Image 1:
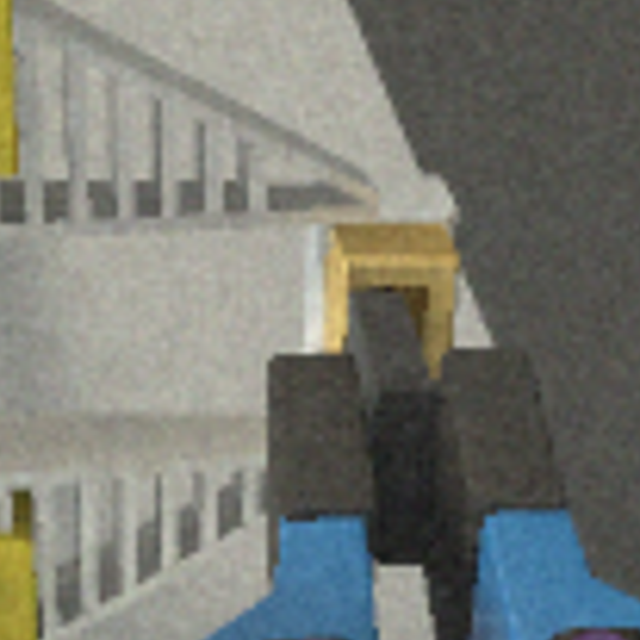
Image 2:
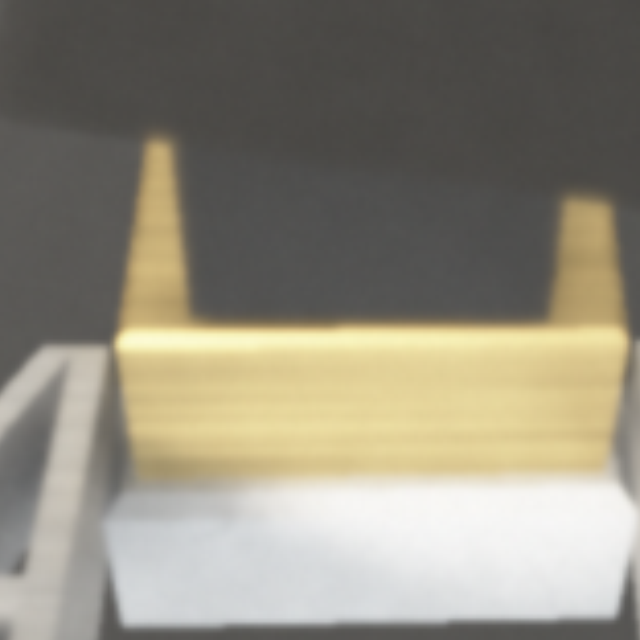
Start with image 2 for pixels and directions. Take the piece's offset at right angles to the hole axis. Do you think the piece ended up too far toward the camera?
Yes
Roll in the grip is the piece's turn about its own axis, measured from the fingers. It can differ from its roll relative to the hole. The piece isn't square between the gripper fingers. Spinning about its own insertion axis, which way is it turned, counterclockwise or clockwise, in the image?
clockwise
